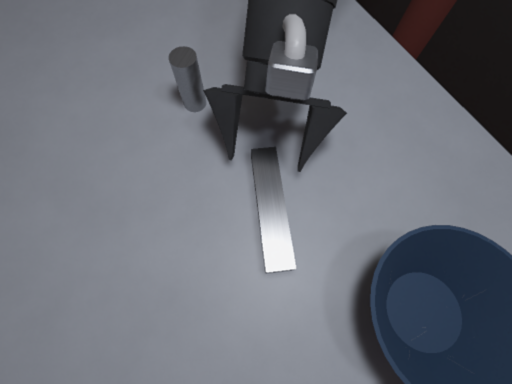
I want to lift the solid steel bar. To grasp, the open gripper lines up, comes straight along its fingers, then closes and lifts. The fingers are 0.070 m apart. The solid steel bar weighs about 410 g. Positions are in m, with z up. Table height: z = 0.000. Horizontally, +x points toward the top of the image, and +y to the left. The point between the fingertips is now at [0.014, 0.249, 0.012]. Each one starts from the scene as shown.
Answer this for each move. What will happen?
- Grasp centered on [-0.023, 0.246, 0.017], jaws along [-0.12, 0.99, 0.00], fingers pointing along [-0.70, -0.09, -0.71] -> It's held firmly, and lifts cleanly.
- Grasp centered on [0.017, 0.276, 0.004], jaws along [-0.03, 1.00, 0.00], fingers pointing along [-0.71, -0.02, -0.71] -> A finger hits the solid steel cylinder on the way in.
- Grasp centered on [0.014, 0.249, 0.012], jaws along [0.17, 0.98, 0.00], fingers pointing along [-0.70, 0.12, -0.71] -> It swings in the fingers, since they grip too far from its center of mass.
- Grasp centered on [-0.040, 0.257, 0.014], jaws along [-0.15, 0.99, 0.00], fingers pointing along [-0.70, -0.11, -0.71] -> It's held firmly, and lifts cleanly.
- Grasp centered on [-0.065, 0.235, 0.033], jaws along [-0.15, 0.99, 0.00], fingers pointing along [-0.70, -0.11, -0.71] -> The fingers miss it, and close on air.
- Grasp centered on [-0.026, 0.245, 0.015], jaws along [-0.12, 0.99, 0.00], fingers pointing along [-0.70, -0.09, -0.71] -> It's held firmly, and lifts cleanly.
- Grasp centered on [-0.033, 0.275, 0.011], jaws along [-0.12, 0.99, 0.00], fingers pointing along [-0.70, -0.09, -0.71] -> A finger hits the solid steel bar on the way in.
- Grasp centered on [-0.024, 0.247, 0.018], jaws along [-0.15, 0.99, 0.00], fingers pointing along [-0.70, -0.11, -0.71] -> It's held firmly, and lifts cleanly.
